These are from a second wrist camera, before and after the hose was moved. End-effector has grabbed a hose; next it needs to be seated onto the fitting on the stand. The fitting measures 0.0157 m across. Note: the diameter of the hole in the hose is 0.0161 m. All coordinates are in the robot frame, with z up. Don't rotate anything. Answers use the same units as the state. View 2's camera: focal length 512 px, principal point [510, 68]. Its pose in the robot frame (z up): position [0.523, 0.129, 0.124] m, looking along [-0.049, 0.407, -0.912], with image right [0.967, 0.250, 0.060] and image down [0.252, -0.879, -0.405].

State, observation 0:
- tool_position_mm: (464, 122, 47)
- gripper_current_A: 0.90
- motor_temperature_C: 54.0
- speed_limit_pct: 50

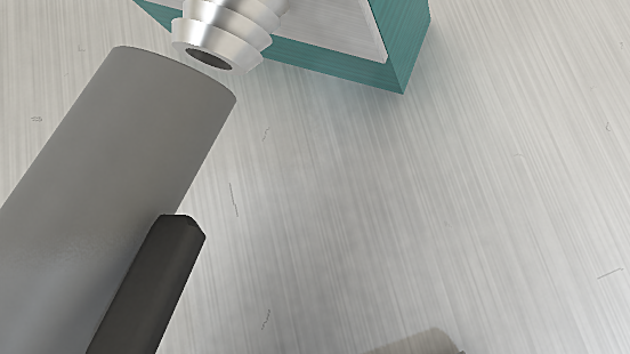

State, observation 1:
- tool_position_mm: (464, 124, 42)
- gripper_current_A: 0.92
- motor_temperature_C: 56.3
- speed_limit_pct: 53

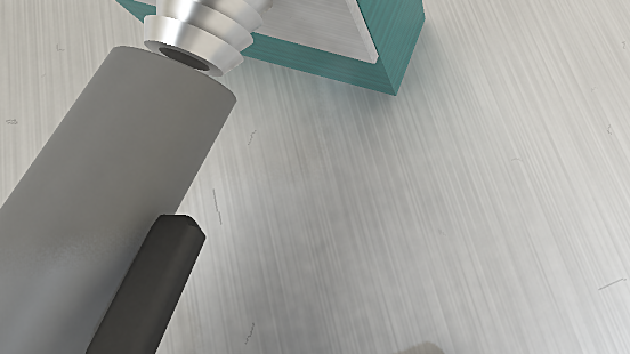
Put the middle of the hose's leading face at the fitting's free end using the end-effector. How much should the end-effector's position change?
(1, 2, 2)
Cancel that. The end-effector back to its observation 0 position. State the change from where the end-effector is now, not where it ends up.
(0, -2, 5)
